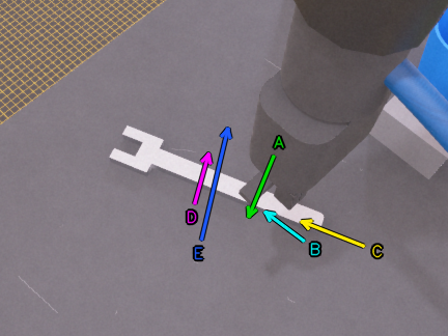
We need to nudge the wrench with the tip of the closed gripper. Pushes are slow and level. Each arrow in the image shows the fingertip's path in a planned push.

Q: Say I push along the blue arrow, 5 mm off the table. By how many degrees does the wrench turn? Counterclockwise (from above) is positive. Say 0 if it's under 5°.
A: 43
